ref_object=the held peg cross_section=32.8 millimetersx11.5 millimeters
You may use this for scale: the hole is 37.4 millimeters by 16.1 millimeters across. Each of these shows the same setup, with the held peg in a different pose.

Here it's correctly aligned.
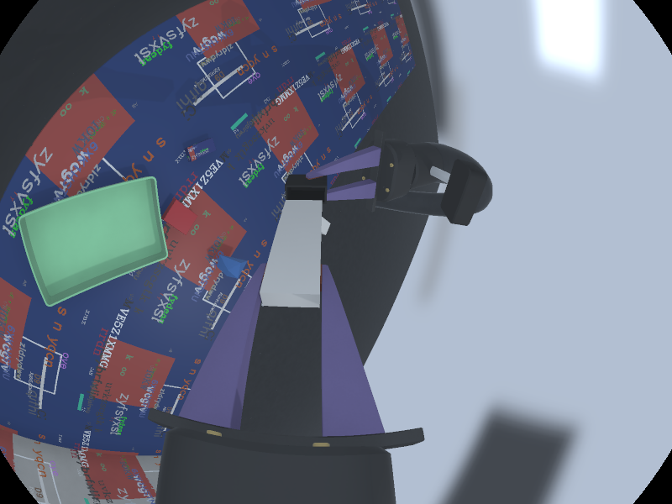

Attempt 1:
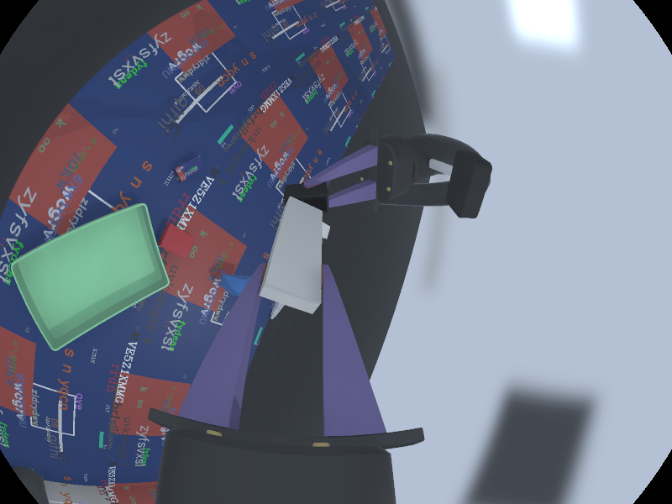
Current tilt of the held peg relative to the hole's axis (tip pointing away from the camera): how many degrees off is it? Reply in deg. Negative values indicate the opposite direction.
+2
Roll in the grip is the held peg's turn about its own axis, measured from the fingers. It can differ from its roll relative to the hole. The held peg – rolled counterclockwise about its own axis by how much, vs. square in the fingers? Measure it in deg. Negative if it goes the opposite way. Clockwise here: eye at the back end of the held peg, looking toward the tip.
-26
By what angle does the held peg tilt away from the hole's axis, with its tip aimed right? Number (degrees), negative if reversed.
+4

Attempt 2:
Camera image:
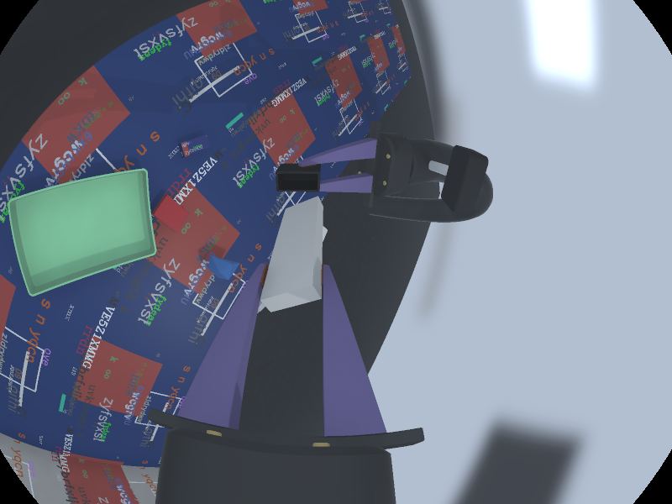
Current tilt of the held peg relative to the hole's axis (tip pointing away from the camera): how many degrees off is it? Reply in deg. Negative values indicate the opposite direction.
-3
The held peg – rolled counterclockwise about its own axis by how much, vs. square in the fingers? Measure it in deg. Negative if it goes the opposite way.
+24

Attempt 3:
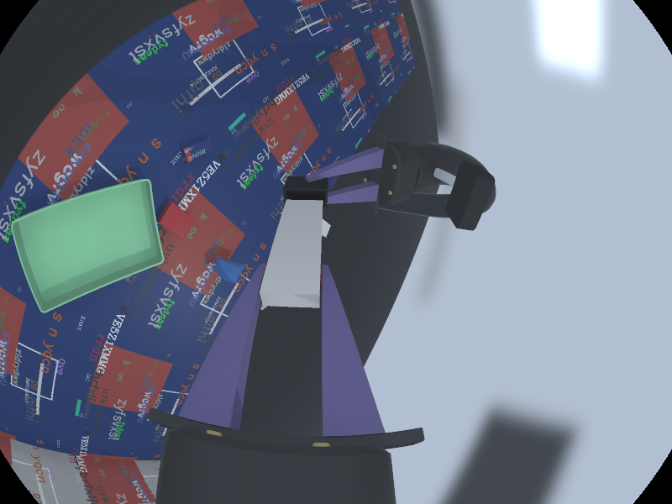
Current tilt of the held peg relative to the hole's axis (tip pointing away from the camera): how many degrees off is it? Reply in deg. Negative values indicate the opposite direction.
0
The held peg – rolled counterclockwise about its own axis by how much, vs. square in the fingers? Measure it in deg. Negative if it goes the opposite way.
0
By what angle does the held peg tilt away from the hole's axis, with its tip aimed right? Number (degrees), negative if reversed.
0

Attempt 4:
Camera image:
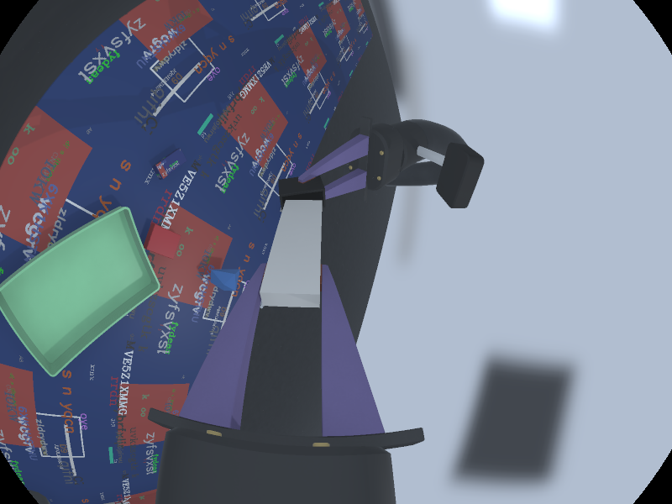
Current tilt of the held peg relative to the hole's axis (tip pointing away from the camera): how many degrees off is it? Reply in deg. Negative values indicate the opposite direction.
+7
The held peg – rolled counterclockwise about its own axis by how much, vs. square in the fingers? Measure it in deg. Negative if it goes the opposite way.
0
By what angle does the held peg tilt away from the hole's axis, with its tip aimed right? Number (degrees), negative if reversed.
+10

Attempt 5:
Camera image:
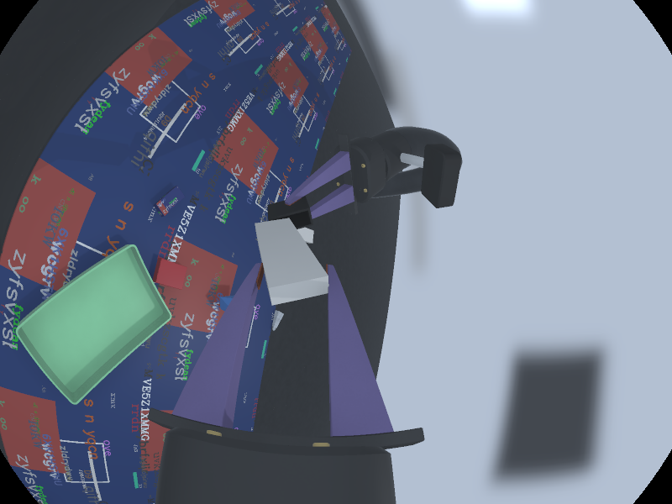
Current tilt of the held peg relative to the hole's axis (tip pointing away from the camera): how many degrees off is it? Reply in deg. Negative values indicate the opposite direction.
+12
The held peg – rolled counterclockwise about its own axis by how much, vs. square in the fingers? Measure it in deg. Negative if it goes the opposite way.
+4
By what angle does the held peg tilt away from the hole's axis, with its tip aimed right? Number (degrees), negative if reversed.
-7

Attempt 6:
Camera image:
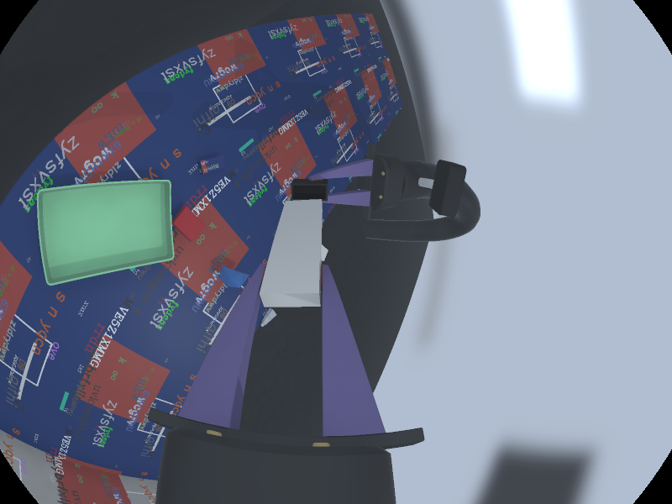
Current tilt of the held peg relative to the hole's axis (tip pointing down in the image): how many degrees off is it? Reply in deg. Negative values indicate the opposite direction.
-12
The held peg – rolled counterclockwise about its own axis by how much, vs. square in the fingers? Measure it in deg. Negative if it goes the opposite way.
+4
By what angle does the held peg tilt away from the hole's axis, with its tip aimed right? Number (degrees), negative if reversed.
+2

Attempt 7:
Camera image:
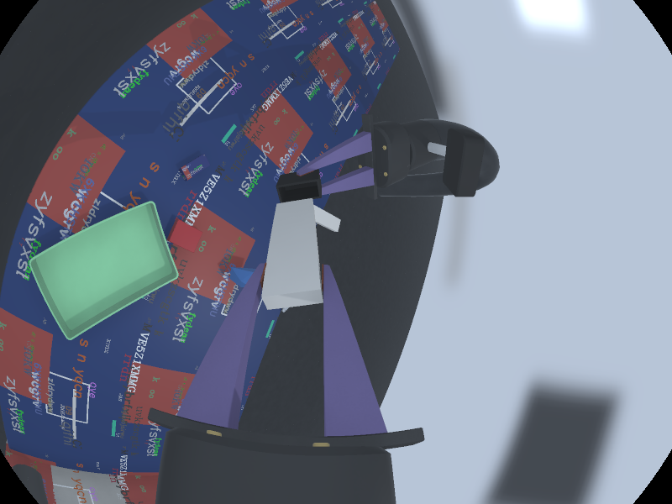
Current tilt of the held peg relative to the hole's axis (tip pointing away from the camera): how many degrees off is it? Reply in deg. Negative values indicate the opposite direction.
+1
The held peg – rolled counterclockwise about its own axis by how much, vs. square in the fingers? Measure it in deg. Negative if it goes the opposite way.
+8
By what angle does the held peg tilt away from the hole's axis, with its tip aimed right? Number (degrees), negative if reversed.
-3
